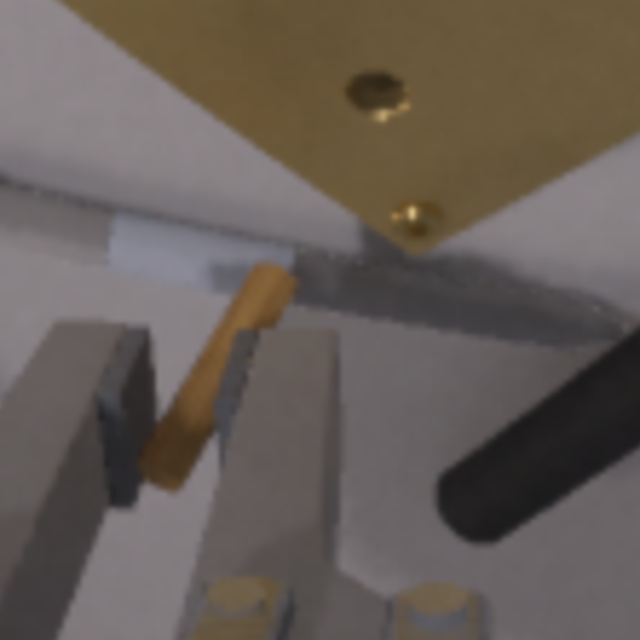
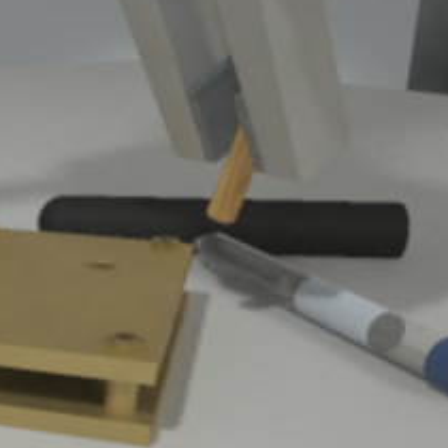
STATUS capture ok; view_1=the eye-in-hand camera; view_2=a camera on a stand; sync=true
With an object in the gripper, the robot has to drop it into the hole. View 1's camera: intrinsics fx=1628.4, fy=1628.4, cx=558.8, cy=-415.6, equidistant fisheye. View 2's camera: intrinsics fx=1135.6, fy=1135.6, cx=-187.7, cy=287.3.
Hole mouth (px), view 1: (377, 94)
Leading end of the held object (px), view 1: (274, 277)
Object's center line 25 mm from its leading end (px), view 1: (175, 445)
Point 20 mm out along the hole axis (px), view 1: (369, 237)
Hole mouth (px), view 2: (99, 265)
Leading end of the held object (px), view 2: (221, 215)
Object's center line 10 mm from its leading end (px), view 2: (238, 171)
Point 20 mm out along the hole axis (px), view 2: (106, 168)
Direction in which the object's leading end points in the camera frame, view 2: [-0.12, 0.81, 0.57]
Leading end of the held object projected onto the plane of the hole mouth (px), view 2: (215, 266)
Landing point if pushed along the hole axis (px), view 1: (281, 206)
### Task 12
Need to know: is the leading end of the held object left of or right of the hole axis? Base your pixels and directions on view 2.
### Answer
Right
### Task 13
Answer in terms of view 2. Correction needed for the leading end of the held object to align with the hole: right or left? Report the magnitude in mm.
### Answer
Left, 22.5 mm
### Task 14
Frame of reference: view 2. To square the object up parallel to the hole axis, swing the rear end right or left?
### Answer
Left
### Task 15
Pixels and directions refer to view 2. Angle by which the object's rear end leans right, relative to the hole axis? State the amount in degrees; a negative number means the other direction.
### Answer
12
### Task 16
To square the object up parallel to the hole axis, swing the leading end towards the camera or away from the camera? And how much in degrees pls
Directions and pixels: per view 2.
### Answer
Towards, 16 deg
